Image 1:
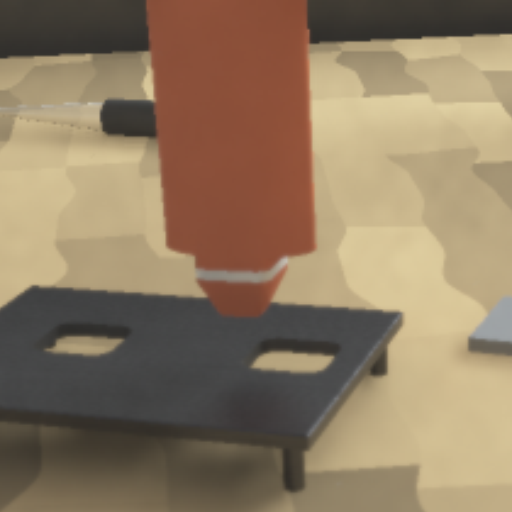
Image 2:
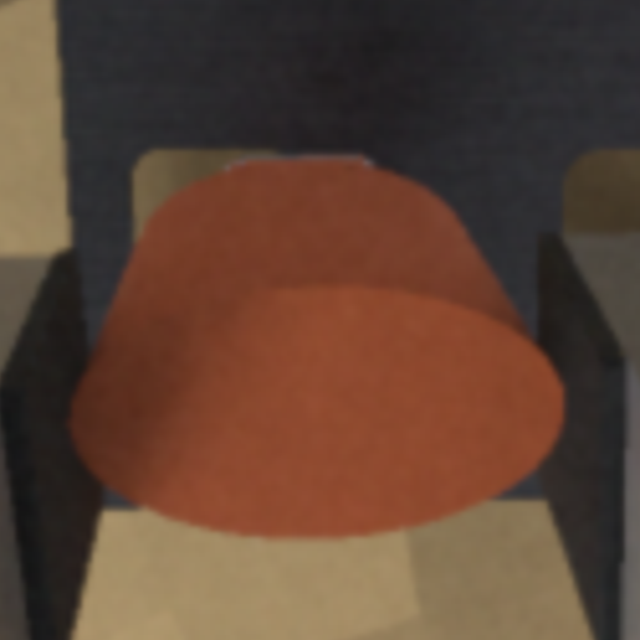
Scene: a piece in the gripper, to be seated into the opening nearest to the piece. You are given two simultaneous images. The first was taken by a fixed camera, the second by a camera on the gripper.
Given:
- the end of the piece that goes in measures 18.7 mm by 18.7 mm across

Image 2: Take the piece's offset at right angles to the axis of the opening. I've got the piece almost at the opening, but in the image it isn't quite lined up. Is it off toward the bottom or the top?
top
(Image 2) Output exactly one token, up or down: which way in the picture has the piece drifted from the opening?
up
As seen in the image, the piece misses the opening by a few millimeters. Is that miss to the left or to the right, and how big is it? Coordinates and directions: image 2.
To the right, 10.7 mm
